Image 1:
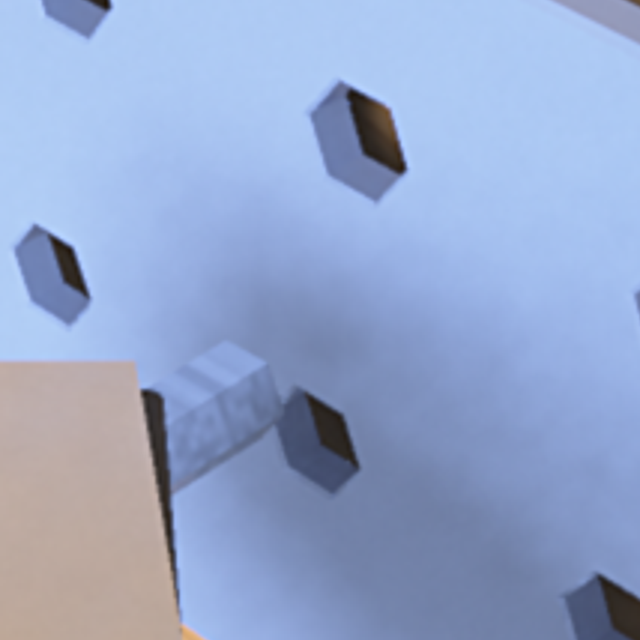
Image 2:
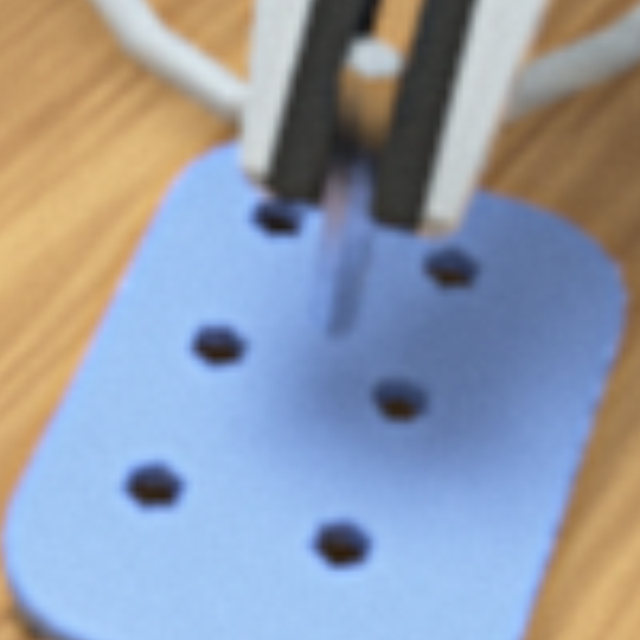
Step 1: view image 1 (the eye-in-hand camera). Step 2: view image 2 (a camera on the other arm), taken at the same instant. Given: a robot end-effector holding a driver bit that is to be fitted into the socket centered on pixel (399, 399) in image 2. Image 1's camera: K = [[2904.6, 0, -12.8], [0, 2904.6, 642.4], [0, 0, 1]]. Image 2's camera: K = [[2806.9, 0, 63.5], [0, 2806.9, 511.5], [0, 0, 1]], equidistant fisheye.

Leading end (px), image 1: (248, 386)
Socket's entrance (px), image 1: (312, 442)
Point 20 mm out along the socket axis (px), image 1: (33, 624)
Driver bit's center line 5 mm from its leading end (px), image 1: (176, 431)
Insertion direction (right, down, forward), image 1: [0.72, -0.46, 0.52]
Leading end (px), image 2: (332, 320)
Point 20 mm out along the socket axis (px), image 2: (428, 250)
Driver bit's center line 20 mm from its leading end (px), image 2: (357, 164)
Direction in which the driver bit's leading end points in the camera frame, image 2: [-0.04, 0.63, 0.77]
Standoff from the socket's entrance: 6.9 mm
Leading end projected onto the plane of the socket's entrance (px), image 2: (324, 369)
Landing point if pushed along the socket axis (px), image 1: (342, 327)
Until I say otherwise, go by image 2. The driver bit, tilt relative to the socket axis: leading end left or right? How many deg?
0 degrees
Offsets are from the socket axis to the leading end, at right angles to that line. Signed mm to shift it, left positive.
-7.5 mm
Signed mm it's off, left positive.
7.5 mm
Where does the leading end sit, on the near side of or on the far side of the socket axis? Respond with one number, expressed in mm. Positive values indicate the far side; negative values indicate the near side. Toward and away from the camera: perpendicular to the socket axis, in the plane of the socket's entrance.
2.0
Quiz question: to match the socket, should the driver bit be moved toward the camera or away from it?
Toward it
